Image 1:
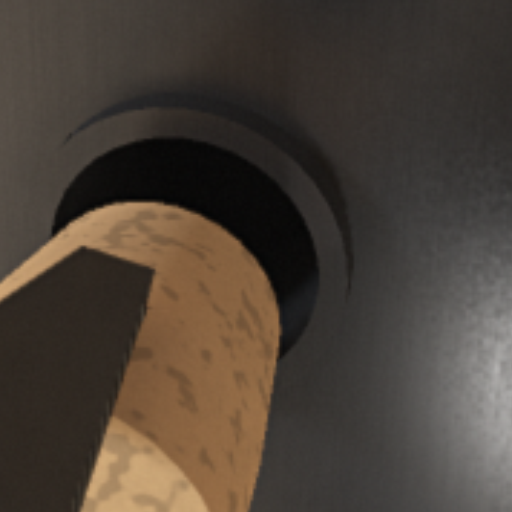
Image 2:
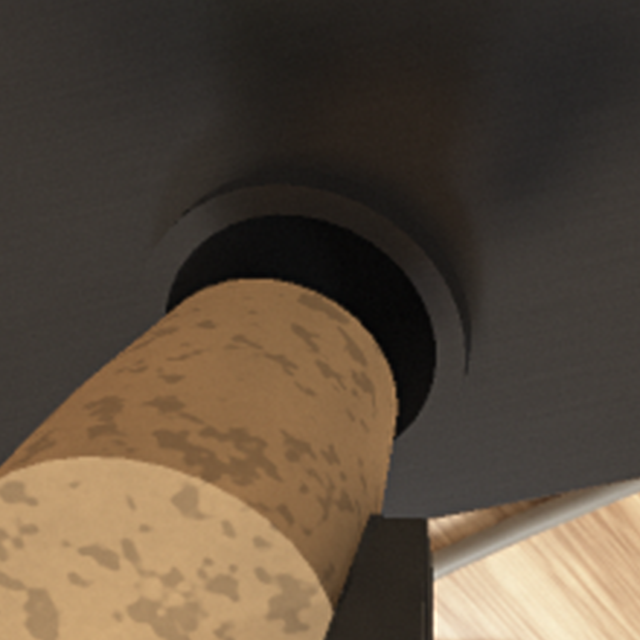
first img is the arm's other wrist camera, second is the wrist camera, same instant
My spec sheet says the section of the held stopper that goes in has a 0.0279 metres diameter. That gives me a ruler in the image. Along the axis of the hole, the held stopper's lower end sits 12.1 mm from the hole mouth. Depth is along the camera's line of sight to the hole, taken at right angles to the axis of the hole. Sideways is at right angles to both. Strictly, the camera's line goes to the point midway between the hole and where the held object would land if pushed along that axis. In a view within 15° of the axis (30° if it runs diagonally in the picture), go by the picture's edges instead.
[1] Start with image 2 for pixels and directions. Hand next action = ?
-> It's lined up and straight, so slide it straight in.
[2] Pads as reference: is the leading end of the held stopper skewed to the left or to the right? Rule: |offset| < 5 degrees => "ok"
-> ok
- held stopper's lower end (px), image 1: (157, 318)
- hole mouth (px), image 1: (185, 267)
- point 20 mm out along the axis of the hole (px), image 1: (136, 355)
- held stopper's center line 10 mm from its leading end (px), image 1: (130, 366)
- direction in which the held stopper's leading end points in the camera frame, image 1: [0.02, -0.50, 0.86]
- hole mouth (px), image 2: (301, 345)
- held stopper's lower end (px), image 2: (272, 396)
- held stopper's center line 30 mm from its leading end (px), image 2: (177, 564)
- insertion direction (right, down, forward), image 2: [0.02, -0.50, 0.86]
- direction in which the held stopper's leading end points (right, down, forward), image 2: [0.02, -0.50, 0.86]
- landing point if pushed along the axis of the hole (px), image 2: (301, 345)
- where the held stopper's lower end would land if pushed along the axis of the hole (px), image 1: (185, 267)
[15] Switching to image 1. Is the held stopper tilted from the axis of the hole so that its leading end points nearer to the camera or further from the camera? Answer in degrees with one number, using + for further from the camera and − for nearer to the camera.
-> 0.0
